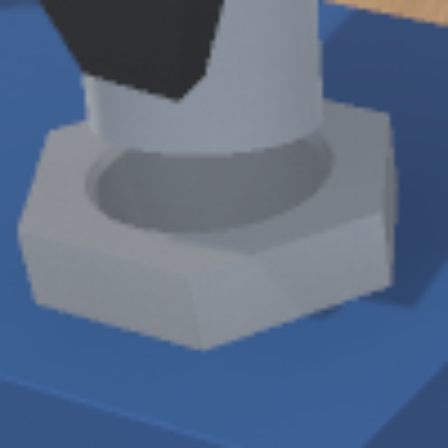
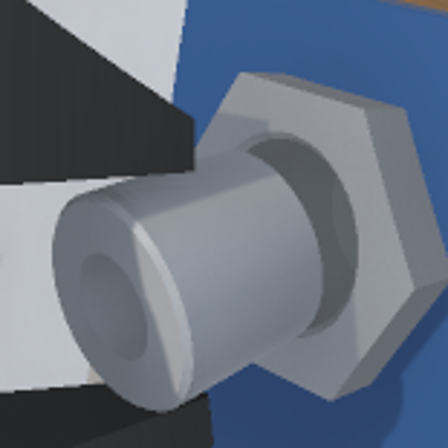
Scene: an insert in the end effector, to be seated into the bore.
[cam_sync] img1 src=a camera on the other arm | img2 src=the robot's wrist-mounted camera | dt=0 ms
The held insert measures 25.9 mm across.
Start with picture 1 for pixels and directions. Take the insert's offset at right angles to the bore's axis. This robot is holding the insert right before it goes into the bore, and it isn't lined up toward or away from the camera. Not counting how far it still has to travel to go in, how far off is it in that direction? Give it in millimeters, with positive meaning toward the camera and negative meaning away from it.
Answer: -0.7 mm

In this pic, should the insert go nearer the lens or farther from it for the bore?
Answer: Nearer

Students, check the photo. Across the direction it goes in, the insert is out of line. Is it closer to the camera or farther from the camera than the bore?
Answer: Farther

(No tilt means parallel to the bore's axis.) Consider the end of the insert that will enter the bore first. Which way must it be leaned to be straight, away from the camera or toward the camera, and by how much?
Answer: Away from the camera, 9°

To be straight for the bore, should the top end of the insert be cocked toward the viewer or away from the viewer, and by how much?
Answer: Toward the viewer, 9°

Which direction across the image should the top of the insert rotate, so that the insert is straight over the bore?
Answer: Left

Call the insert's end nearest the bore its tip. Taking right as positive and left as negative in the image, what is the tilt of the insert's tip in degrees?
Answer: -5°
